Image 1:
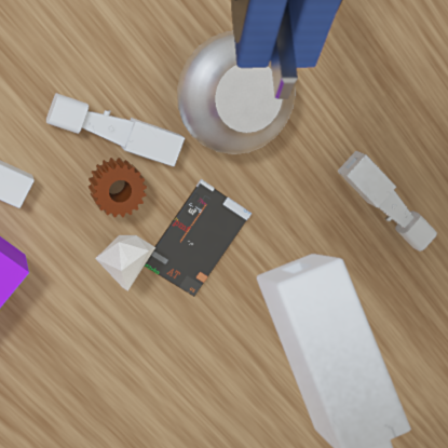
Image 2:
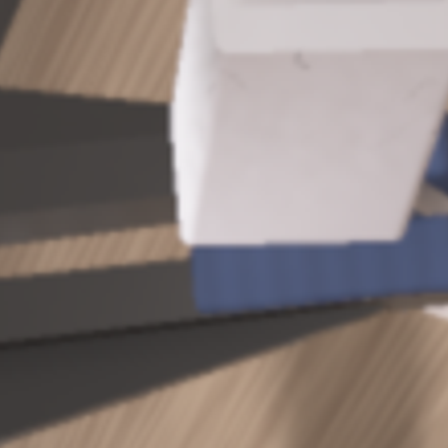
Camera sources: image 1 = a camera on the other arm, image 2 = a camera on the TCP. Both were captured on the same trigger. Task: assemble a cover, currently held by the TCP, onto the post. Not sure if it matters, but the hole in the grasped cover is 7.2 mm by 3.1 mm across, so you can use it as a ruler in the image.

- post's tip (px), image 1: (286, 91)
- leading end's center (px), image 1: (296, 267)
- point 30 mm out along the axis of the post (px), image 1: (306, 263)
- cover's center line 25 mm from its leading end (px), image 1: (360, 429)
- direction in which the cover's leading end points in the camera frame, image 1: [-0.35, -0.93, 0.11]
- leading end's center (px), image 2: (286, 173)
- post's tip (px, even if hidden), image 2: (362, 192)
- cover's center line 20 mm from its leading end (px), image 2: (324, 17)
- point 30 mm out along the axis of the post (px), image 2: (284, 151)
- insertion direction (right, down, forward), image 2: [0.31, 0.12, 0.94]
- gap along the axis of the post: 30.7 mm
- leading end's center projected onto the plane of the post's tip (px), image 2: (365, 213)
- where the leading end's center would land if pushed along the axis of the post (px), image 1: (277, 91)
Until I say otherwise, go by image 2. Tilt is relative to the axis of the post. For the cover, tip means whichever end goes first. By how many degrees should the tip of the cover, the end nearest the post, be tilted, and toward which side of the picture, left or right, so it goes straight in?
17° to the right
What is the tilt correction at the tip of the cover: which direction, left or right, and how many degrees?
Right, 17°
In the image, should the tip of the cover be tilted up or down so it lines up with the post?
up
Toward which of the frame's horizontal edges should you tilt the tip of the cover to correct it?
Toward the top edge
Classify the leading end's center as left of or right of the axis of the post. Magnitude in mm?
right, 0.2 mm
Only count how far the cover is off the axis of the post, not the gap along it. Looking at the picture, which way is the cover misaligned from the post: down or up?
Down
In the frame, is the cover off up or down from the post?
down
